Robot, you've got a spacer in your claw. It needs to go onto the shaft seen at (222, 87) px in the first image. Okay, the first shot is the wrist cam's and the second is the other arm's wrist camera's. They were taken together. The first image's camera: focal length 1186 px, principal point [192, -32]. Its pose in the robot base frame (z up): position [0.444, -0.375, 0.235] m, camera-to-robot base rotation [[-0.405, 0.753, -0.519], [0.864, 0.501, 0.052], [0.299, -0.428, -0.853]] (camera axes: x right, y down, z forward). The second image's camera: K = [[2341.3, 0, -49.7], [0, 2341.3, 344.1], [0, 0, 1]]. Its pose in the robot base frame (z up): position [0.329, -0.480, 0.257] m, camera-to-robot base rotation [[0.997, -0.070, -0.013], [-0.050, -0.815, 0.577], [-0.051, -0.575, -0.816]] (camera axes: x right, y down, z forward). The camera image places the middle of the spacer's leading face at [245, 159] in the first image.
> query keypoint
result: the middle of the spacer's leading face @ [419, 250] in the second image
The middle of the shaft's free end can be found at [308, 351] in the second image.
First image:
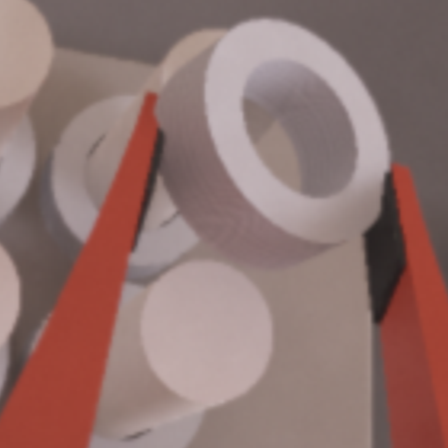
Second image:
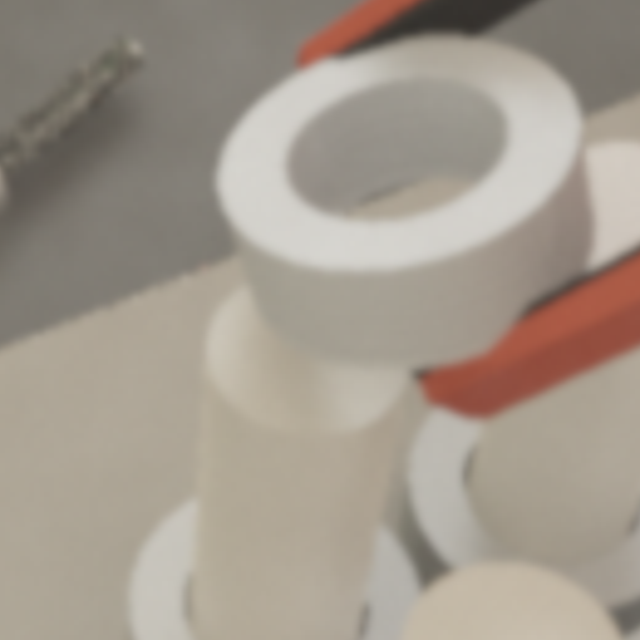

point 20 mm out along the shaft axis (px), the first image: [267, 39]
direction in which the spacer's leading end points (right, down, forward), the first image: [-0.58, 0.47, 0.67]
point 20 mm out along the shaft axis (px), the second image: [325, 222]
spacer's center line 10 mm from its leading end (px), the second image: [400, 170]
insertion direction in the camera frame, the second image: [0.05, 0.58, 0.82]
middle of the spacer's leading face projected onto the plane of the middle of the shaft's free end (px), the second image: [412, 285]
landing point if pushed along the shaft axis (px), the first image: [232, 170]

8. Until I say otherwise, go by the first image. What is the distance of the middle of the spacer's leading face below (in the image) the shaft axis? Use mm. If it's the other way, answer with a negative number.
13.0

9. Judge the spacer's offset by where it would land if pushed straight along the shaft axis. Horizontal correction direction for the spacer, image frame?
left

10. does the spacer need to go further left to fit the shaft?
yes

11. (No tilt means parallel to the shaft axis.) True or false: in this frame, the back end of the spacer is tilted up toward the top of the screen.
True

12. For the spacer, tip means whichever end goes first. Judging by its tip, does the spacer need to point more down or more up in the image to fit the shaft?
up

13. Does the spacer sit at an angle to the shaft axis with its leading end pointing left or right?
left

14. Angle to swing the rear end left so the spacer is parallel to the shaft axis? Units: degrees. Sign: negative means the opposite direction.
18
